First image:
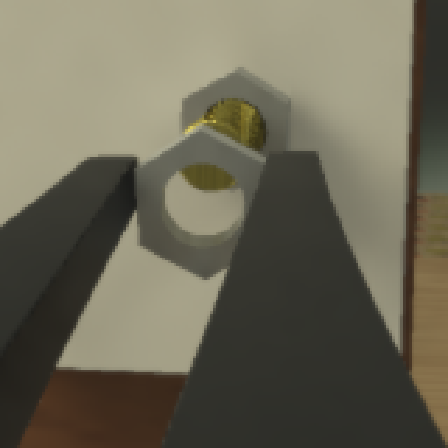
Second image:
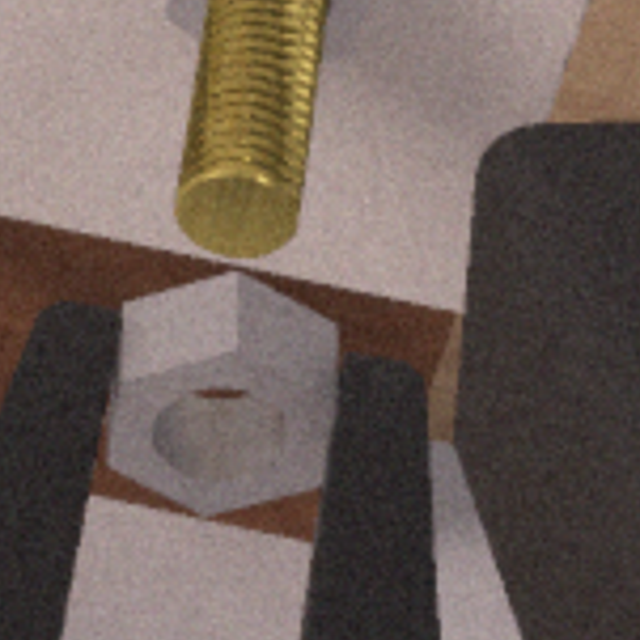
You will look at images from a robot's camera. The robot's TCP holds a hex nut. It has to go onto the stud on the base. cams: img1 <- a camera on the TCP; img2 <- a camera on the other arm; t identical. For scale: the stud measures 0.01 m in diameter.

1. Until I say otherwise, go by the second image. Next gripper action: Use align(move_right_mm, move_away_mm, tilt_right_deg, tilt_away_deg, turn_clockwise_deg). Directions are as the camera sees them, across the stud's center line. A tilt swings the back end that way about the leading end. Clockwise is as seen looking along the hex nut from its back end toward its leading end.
align(-0.5, -3.4, -6, 1, 0)
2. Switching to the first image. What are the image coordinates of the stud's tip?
[210, 156]
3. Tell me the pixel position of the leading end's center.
[204, 195]
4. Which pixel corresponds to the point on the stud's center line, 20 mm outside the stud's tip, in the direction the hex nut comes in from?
[189, 180]
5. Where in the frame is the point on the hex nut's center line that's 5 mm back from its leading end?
[203, 201]
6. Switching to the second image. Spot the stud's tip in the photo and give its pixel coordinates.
[235, 217]
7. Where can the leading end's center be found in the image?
[221, 353]
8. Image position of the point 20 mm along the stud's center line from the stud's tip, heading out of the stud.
[207, 406]
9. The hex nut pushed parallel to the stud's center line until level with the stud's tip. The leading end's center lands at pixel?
[237, 248]
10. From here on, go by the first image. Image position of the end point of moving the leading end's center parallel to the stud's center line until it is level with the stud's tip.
[215, 181]
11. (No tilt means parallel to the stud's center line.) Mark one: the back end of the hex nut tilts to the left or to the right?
right
